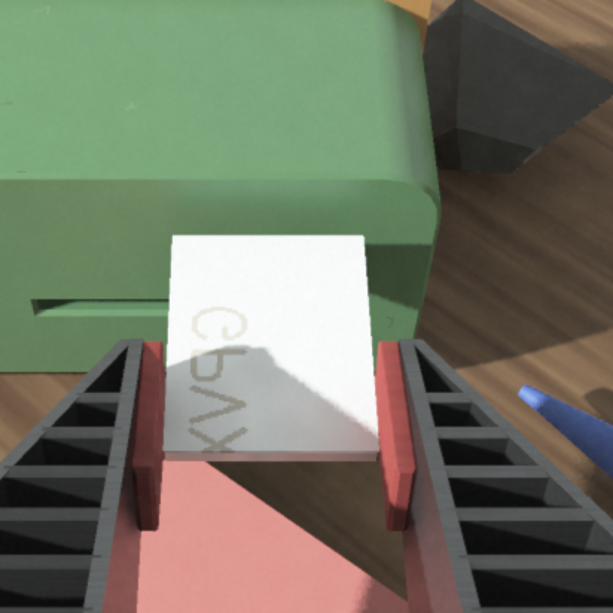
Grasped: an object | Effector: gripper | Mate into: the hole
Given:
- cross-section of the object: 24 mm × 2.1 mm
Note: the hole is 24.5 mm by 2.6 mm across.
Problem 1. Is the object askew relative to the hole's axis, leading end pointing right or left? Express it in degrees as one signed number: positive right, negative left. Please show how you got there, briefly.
Leading end at (267, 240)
30 mm back along its center line: (270, 441)
If it were straight, that would be at (270, 441)
The difference has a component of 0.1 px right
At about 8.86 px/mm, that's 0.1 / 8.86 = 0.0 mm
Its rear end leans asin(0.0 / 30) = 0° that way
So: 0

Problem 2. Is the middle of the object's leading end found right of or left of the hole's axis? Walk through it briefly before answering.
Leading end at (267, 240), hole at (123, 307)
Gap along the axis ≈ 3.7 mm
Pushed straight in, it lands at (267, 218)
Its miss has a component of 140.4 px right
Scale that way ≈ 7.41 px/mm
Offset = 140.4 / 7.41 = 18.9 mm
So: Right

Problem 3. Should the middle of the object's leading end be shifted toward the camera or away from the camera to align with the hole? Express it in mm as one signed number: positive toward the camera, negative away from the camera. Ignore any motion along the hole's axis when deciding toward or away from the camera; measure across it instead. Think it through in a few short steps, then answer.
Leading end at (267, 240), hole at (123, 307)
Gap along the axis ≈ 3.7 mm
Pushed straight in, it lands at (267, 218)
Its miss has a component of 94.5 px toward the camera
Scale that way ≈ 4.83 px/mm
Offset = 94.5 / 4.83 = 19.6 mm
So: -19.6
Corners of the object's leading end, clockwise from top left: (172, 234), (363, 234), (361, 245), (173, 245)
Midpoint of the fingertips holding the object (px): (270, 371)
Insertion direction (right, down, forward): [0.00, -0.84, 0.54]
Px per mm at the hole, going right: 7.1
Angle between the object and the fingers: 13 degrees
